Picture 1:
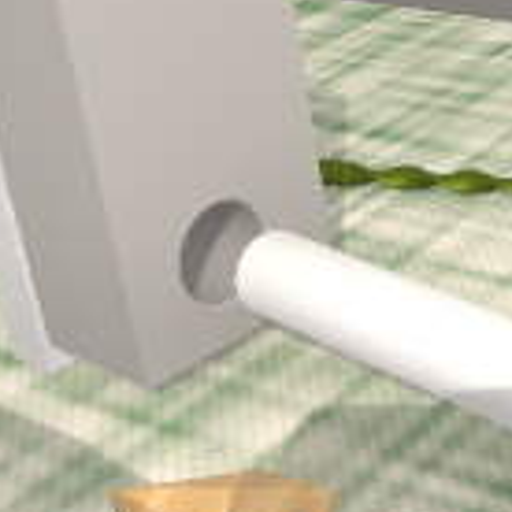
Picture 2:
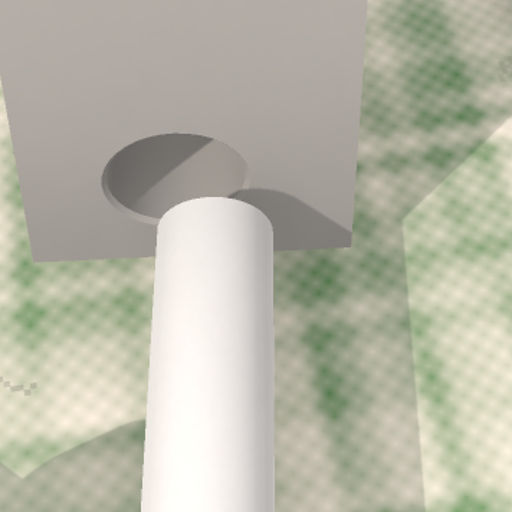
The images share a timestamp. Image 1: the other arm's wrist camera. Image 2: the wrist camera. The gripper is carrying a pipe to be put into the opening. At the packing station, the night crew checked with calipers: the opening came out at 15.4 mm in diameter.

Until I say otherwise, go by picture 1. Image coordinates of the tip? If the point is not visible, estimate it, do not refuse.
[271, 272]
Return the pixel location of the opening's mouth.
[225, 254]
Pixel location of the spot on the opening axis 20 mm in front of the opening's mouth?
[322, 289]
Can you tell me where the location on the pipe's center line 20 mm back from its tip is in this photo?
[364, 310]
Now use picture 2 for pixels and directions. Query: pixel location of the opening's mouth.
[176, 181]
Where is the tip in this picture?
[215, 232]
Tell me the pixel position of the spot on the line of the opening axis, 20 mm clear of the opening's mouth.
[179, 336]
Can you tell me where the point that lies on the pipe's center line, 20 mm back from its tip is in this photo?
[210, 393]
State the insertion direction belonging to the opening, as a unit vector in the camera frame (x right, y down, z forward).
[-0.06, -0.71, 0.71]
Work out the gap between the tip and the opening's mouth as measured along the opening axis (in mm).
5
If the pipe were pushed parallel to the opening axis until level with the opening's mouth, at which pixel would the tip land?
[213, 199]
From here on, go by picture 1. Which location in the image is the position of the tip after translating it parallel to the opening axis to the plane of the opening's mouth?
[250, 264]
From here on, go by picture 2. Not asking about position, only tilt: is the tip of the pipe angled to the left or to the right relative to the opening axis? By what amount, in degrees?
3 deg right
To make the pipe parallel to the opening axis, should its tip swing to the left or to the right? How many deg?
3 deg left
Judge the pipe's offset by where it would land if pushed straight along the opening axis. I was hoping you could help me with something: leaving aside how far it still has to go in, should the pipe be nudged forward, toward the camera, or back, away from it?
forward
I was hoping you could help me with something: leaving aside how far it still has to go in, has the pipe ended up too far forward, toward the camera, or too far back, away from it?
back
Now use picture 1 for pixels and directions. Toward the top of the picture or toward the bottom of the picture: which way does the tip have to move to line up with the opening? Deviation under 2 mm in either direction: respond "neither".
neither
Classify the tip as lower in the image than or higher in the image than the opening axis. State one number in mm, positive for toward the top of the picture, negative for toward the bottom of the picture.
0
